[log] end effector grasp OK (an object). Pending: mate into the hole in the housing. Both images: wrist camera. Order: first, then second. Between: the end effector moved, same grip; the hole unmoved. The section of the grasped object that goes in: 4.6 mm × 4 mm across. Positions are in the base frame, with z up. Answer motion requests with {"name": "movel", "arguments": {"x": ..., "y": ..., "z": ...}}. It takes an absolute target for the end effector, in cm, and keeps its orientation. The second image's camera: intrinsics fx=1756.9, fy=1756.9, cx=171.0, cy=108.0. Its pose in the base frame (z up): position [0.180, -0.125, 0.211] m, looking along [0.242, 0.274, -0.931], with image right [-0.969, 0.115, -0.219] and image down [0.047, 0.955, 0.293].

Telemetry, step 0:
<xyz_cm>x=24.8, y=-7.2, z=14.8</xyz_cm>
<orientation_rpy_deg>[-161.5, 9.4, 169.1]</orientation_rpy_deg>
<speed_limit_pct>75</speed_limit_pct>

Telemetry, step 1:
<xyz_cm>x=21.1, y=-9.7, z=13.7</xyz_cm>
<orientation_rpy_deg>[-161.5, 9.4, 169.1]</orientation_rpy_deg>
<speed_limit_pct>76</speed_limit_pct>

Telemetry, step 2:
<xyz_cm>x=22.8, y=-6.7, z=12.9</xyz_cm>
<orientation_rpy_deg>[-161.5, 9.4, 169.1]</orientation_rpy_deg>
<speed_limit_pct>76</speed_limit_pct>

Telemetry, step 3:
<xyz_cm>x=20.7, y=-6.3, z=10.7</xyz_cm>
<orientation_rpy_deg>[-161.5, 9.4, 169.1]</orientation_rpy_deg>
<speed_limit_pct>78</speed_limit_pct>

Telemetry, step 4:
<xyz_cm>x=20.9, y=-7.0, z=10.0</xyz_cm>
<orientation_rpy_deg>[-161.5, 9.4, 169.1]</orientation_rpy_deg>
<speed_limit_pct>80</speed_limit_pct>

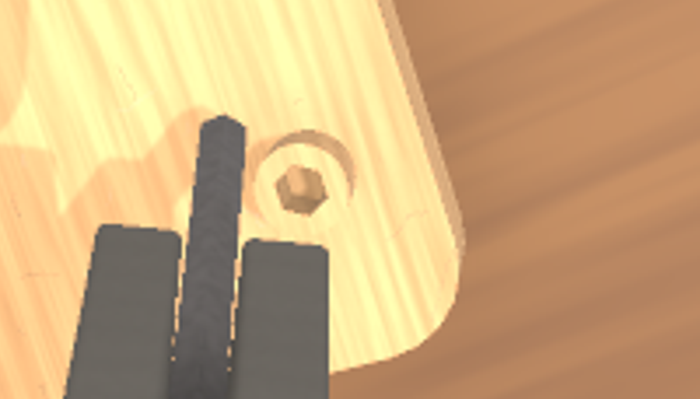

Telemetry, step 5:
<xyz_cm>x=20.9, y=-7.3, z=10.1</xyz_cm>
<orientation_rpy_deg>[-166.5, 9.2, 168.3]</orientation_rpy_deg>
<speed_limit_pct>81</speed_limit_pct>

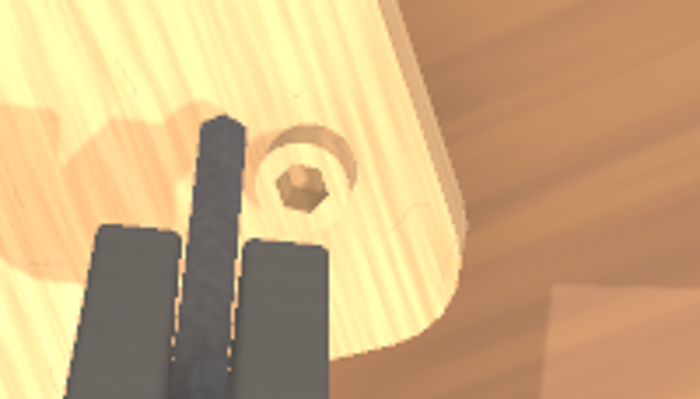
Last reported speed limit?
81%
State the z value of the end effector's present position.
10.1
